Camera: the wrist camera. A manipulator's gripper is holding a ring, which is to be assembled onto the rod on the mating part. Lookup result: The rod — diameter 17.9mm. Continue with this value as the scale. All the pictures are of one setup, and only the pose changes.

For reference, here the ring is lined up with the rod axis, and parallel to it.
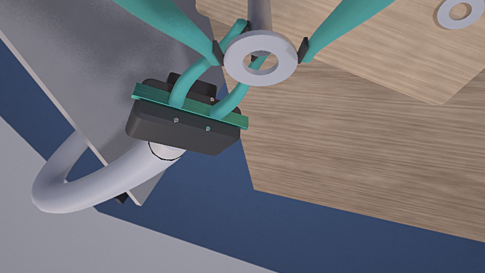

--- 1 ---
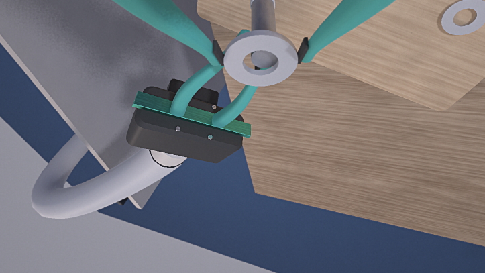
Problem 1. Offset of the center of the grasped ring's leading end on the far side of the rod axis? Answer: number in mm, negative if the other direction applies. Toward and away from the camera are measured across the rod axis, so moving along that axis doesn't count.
-2.2
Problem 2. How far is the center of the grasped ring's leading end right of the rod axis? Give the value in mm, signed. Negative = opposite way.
-2.7

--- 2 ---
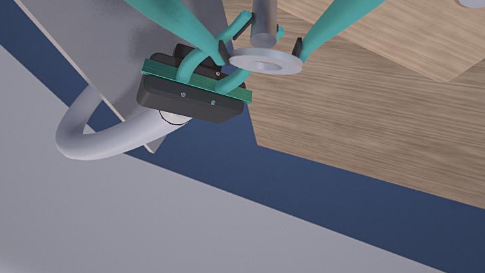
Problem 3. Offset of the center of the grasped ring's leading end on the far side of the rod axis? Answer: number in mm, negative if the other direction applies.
-3.0
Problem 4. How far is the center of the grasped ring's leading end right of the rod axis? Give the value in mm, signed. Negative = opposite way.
2.1

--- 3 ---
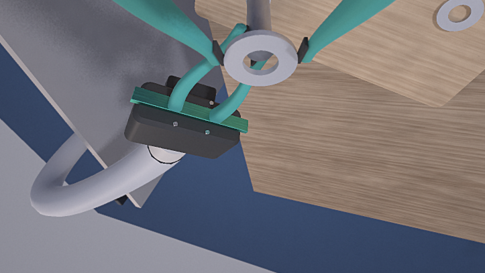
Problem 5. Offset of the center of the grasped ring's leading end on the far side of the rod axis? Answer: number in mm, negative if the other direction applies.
-1.2
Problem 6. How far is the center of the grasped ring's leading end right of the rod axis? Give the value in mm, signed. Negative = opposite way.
0.4

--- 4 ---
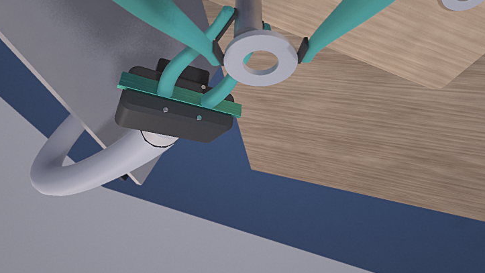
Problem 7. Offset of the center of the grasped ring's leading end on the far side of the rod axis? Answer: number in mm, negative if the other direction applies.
11.9
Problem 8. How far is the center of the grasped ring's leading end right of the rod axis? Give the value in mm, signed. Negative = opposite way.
7.5

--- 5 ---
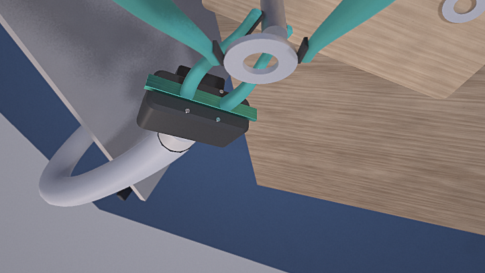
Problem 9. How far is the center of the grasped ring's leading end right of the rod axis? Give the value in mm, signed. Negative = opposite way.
-9.9

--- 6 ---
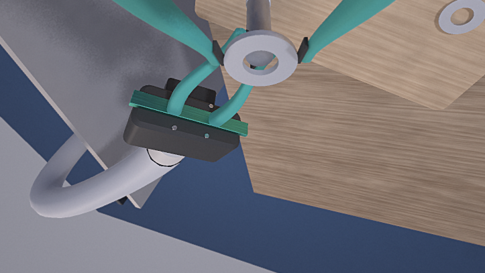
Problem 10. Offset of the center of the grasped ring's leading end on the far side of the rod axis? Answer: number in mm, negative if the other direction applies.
-1.5
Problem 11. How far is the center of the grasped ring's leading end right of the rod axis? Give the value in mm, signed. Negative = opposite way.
0.7

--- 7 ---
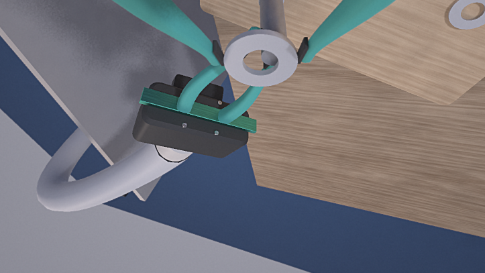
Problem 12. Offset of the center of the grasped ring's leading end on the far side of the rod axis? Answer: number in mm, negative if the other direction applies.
-0.9
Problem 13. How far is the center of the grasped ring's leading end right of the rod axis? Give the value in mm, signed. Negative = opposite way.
-9.3
